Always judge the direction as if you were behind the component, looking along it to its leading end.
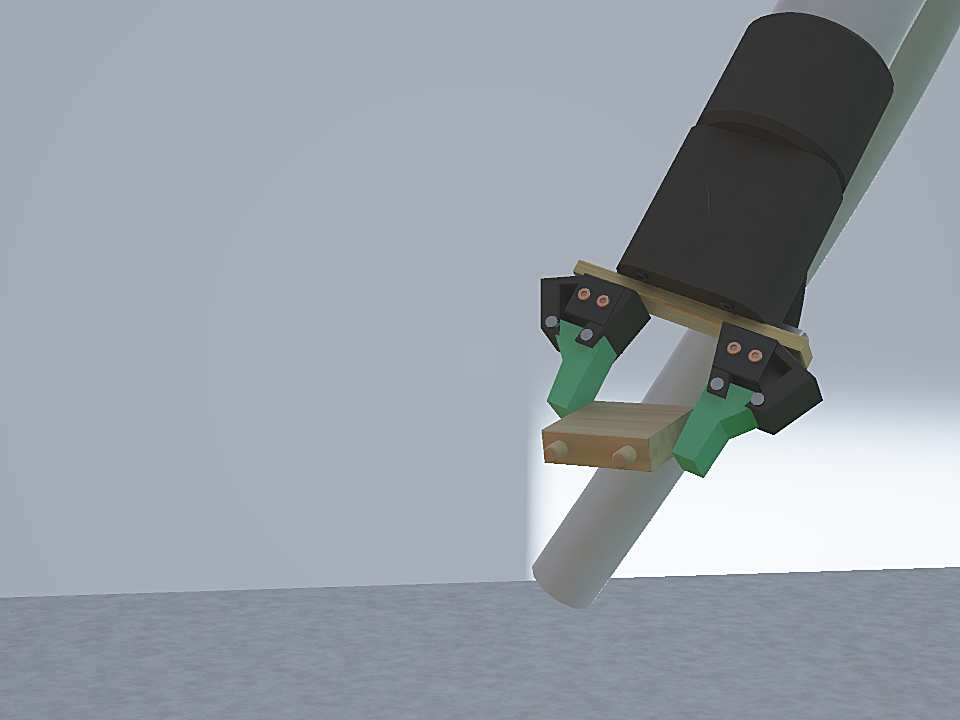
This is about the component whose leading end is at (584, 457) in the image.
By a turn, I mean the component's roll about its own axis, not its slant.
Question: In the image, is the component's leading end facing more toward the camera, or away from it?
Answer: toward

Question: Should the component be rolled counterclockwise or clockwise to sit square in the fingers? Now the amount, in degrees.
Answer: 18 deg counterclockwise

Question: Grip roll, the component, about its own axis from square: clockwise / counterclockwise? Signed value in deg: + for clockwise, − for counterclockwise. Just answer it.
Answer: 18
